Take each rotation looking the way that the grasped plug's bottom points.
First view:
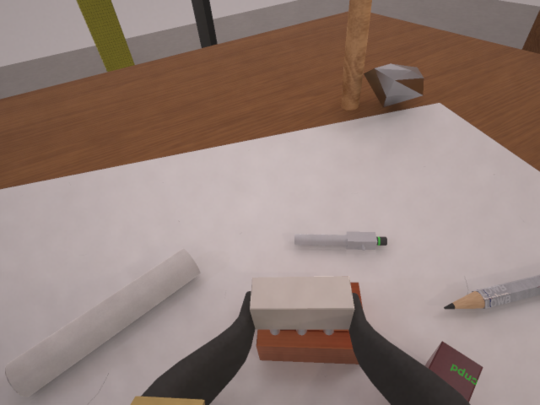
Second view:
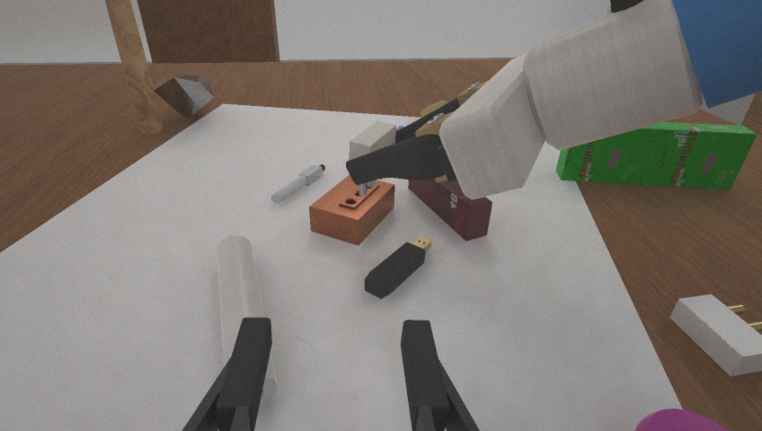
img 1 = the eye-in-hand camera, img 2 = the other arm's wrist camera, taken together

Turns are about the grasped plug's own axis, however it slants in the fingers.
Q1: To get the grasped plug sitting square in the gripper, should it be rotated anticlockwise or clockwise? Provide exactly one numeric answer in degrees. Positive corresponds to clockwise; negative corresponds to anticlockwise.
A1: 2
